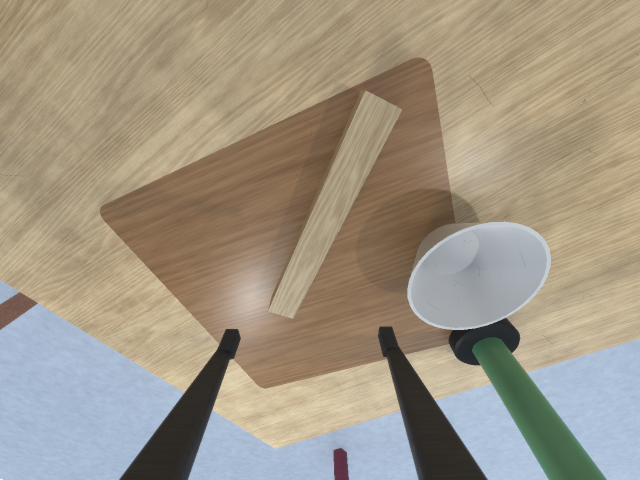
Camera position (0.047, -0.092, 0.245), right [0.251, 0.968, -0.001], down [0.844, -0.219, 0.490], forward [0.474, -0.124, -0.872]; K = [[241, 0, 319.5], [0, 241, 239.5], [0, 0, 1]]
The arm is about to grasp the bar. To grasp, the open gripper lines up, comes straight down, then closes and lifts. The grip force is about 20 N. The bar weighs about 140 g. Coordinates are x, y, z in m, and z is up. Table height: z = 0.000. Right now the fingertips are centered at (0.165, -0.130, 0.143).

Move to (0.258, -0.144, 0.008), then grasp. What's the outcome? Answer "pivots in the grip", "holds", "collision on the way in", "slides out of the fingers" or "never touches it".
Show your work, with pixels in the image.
Open fingertips: (288, 296) and (354, 295)
Their height above the table: 0.008 m
Way in: a finger hits the bar at (281, 309).
Answer: collision on the way in

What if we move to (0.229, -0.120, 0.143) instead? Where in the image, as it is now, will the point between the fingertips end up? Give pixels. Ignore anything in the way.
(345, 387)

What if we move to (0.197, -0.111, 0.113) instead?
(344, 324)

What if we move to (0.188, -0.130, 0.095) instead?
(318, 304)

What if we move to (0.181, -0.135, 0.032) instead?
(312, 257)
